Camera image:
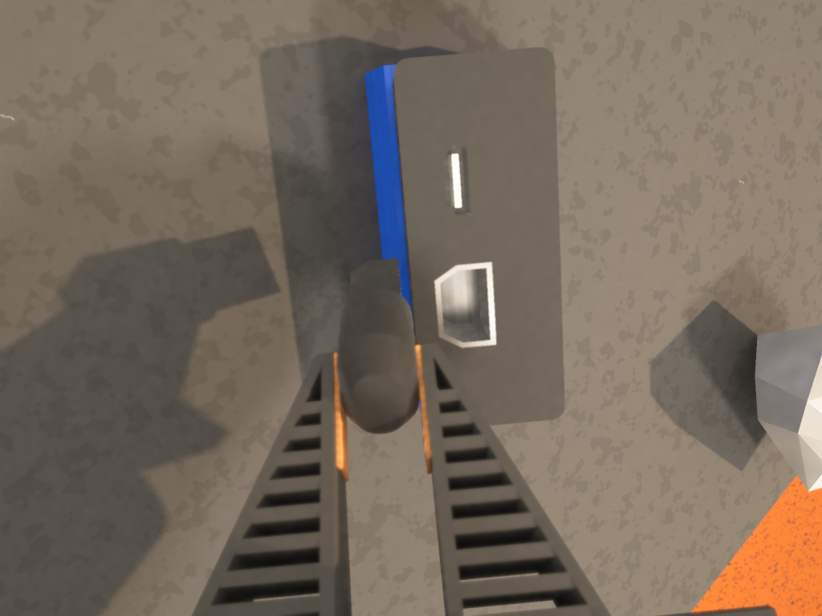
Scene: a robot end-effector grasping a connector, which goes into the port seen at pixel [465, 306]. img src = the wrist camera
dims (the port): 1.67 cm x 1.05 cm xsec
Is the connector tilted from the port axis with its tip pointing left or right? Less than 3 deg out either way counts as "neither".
neither

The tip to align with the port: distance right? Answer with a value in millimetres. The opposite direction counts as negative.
19.5

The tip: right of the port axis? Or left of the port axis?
Left

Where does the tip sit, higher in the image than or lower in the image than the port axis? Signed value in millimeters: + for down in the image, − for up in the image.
-3.6

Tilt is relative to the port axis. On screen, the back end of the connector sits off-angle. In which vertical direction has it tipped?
Down
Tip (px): (377, 293)
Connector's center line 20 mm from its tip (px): (378, 343)
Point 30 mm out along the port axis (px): (485, 345)
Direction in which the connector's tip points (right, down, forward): [-0.05, -0.49, 0.87]

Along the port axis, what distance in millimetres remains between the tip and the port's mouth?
Can't tell exactly from nearly end-on: about 0 to 7 mm. A look from the side would settle it.
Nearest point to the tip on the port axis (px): (466, 309)
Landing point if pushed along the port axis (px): (377, 291)
